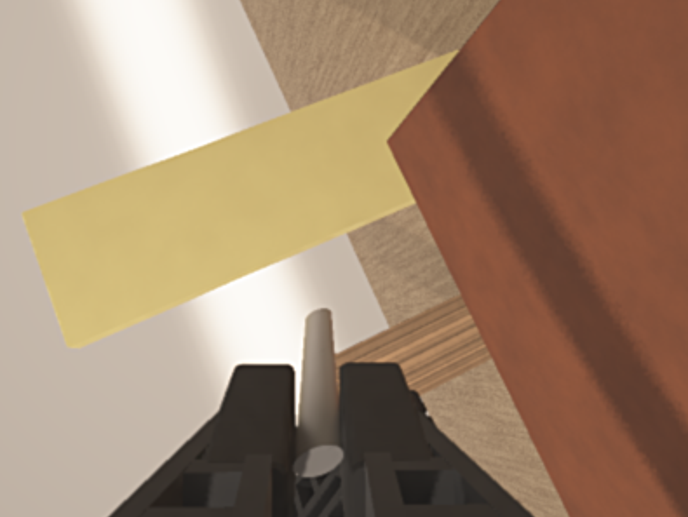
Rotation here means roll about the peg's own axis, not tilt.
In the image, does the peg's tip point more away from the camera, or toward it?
Away
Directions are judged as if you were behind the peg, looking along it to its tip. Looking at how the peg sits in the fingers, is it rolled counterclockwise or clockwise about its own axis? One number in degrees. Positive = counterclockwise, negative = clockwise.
21
